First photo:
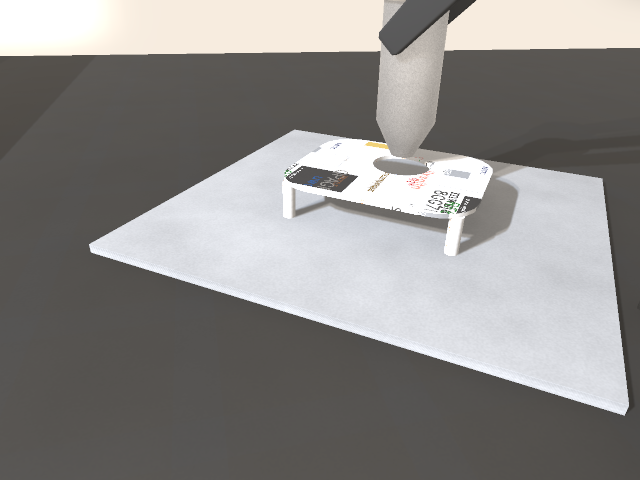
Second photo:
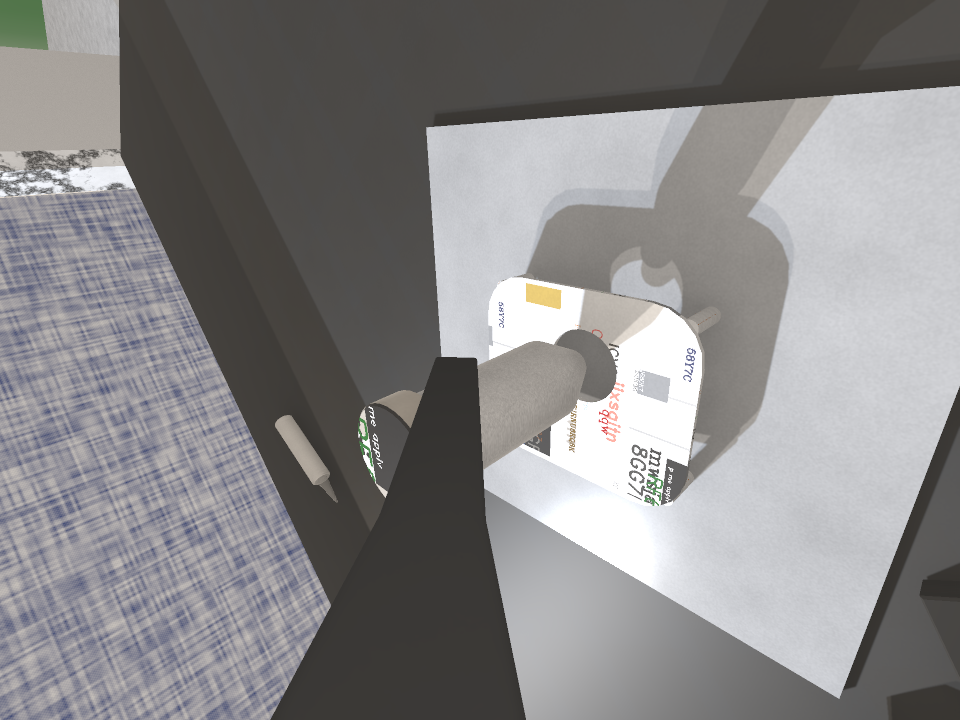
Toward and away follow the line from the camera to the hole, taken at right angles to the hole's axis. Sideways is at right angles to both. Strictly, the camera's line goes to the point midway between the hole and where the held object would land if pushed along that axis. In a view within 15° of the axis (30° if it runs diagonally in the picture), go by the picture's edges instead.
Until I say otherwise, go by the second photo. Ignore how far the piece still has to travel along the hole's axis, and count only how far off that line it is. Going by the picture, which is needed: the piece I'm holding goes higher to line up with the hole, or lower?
lower
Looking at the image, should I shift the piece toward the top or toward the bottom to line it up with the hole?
Shift it toward the bottom of the image.
